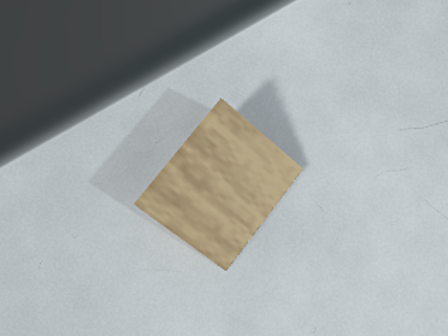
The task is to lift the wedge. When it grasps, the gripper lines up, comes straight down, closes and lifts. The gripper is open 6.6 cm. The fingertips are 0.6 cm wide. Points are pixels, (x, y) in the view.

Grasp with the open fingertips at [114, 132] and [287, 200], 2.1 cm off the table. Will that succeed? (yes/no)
no
